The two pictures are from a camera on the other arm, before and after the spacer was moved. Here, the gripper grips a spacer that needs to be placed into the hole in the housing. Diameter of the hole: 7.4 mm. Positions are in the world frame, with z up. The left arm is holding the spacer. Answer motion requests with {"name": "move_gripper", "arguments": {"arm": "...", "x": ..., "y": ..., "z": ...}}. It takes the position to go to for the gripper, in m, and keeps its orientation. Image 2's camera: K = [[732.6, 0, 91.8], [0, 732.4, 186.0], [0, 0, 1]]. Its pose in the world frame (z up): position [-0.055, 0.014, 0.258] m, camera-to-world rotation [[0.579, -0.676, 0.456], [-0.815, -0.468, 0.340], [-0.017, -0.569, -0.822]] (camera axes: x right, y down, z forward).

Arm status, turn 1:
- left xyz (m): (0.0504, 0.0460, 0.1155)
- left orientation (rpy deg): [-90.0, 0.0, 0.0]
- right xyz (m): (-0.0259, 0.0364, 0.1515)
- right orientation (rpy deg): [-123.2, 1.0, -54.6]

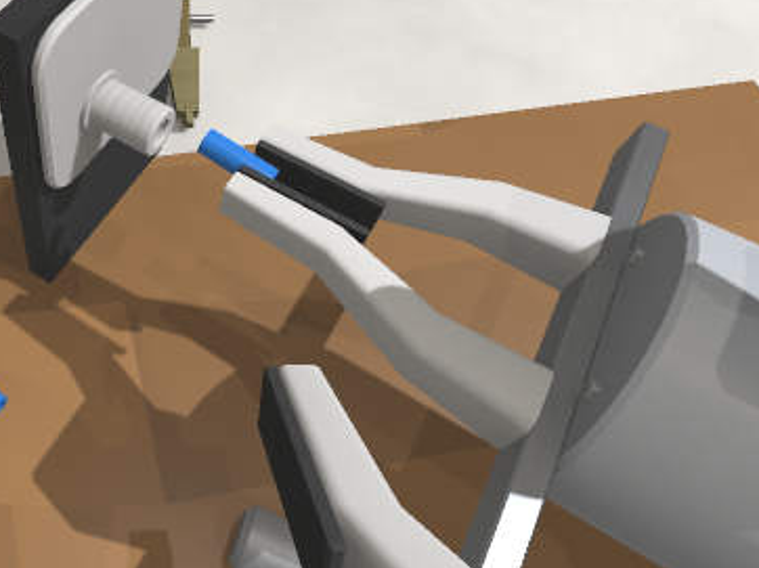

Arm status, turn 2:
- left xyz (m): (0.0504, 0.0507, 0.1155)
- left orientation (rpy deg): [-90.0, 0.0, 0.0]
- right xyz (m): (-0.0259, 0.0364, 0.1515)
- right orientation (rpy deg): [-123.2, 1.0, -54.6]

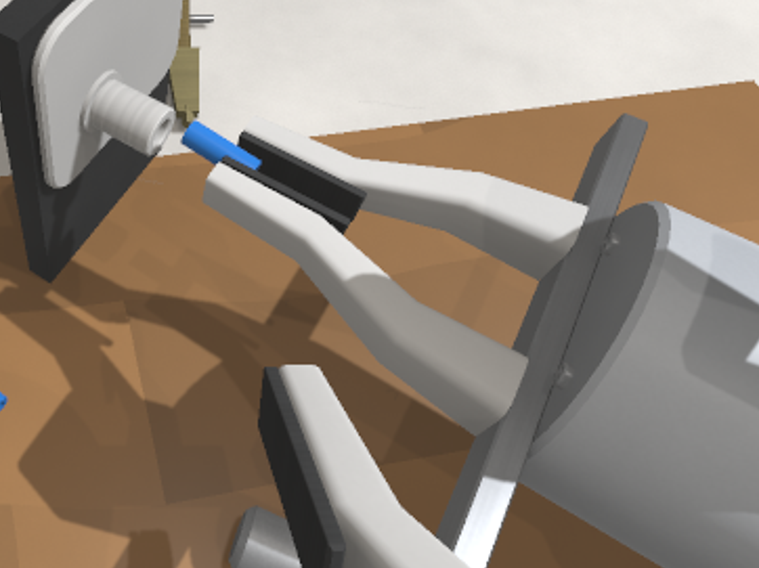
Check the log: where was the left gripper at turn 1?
(0.0504, 0.0460, 0.1155)

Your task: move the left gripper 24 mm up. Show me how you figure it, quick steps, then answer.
Now at (0.0504, 0.0507, 0.1155)
Move by (0.0000, 0.0000, 0.0240)
x: 0.0504 + 0.0000 = 0.0504
y: 0.0507 + 0.0000 = 0.0507
z: 0.1155 + 0.0240 = 0.1395
Answer: {"name": "move_gripper", "arguments": {"arm": "left", "x": 0.0504, "y": 0.0507, "z": 0.1395}}
